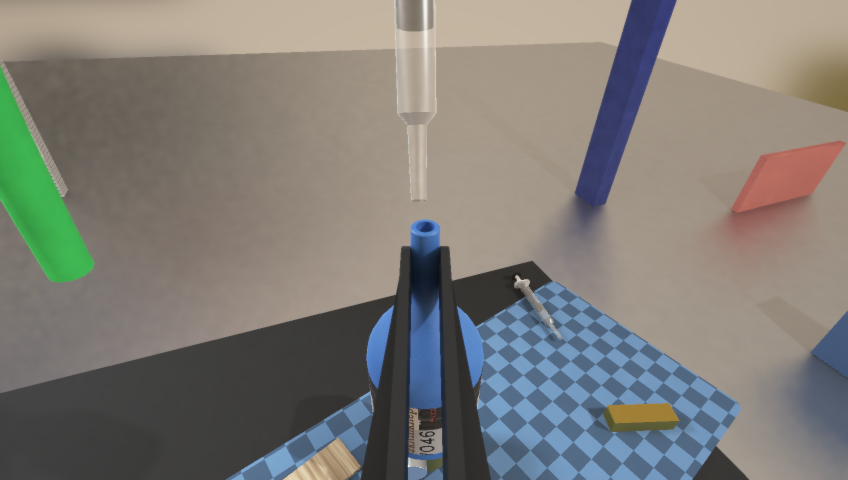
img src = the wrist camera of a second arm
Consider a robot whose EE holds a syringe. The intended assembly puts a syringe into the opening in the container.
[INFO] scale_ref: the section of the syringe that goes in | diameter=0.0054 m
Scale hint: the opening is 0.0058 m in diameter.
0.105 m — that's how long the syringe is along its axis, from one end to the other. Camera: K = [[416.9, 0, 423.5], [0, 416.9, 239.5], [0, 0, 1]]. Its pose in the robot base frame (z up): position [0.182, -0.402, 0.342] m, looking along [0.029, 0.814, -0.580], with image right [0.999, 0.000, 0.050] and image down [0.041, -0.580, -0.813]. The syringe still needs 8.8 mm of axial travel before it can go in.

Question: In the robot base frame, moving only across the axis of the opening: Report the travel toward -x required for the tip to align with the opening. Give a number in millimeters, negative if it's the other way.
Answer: -1.8

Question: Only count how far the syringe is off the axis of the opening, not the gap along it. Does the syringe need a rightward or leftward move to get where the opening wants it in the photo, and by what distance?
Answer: Rightward, 1.8 mm

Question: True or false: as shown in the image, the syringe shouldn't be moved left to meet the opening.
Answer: True

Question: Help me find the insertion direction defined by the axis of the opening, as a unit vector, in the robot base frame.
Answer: [0.05, -0.01, -1.00]

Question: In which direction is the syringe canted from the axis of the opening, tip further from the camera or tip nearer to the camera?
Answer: nearer

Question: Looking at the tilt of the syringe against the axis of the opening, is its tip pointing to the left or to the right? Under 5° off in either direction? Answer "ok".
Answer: ok

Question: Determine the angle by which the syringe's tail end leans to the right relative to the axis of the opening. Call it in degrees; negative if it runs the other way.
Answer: -0.9
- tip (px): (418, 200)
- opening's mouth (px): (425, 226)
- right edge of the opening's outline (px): (435, 226)
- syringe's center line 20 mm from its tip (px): (417, 126)
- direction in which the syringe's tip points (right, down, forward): [0.02, 0.97, 0.23]
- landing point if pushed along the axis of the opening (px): (419, 226)
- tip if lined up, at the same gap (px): (425, 200)
